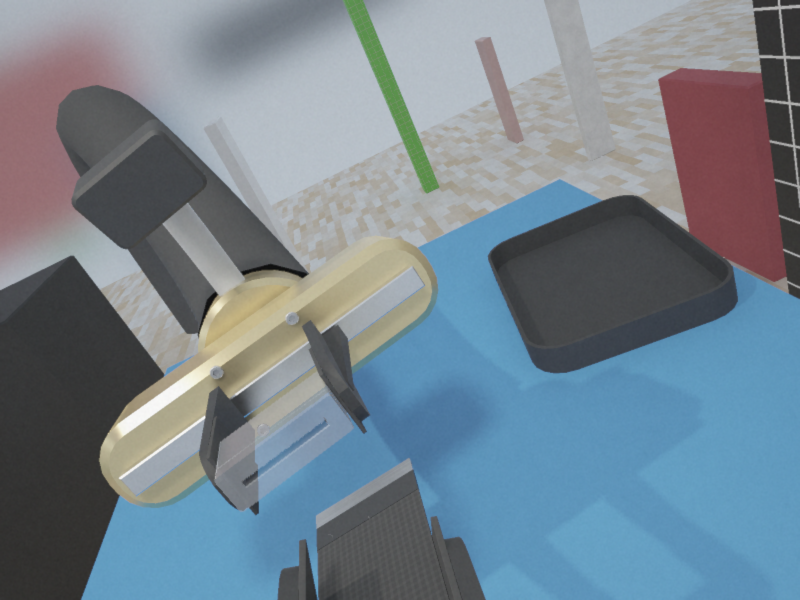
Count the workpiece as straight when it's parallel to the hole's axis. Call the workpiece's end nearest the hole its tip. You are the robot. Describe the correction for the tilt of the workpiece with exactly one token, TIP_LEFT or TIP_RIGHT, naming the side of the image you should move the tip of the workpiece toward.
TIP_LEFT

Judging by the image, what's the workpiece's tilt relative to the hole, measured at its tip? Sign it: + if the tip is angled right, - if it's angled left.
8°

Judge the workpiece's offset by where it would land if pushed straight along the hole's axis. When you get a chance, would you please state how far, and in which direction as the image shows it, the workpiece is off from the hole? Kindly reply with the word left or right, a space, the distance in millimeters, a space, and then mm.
right 15 mm

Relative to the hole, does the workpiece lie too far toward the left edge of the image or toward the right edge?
It lies too far toward the right edge.

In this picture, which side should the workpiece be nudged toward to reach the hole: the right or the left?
It should be nudged toward the left.

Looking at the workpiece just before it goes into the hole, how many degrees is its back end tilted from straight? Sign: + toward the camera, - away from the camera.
-10°

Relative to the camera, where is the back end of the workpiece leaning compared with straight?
Away from the camera
